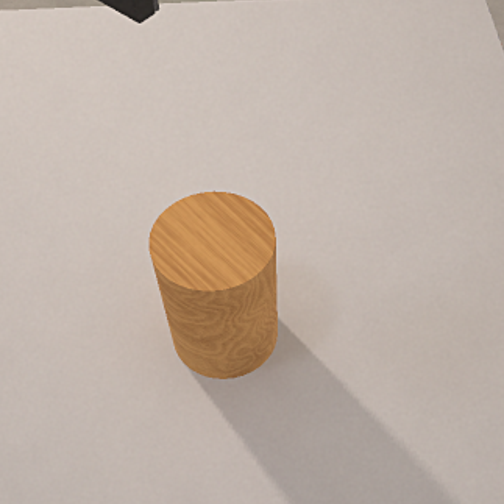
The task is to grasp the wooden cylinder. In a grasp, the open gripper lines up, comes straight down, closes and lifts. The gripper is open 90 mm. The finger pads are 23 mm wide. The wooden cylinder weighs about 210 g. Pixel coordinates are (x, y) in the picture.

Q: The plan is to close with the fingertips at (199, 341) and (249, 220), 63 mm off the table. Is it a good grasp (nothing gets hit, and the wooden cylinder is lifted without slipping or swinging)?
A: Yes.
